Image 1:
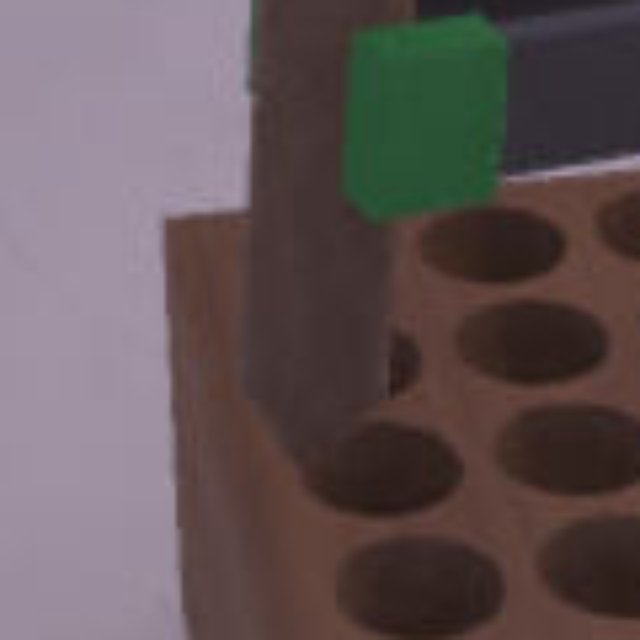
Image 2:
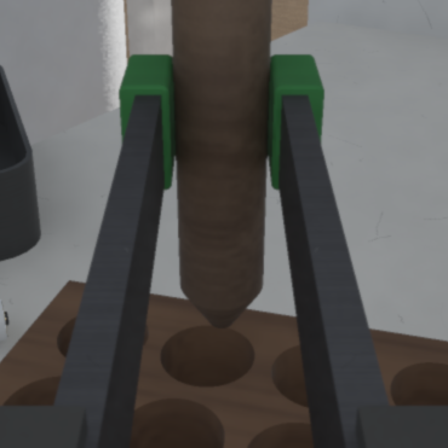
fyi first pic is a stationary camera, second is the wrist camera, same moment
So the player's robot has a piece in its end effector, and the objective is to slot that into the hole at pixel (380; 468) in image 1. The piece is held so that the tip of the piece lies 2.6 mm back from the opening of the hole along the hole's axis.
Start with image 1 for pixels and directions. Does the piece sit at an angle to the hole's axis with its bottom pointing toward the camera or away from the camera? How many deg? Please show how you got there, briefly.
If it were straight, the piece would be seen about 55° from end-on
It's seen about 57° from end-on
Its back end leans 57 - 55 = 2° away from the camera, so its bottom points toward the camera
Answer: 2° toward
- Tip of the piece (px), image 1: (308, 455)
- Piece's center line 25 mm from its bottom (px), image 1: (319, 274)
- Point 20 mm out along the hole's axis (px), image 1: (377, 328)
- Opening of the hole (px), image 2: (207, 354)
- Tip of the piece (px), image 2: (221, 320)
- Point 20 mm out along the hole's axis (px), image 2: (206, 272)
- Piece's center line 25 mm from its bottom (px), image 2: (221, 225)
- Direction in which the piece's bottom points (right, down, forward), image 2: [0.00, 0.90, 0.44]
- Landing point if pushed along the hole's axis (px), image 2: (221, 330)
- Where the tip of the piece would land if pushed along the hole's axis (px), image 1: (308, 472)
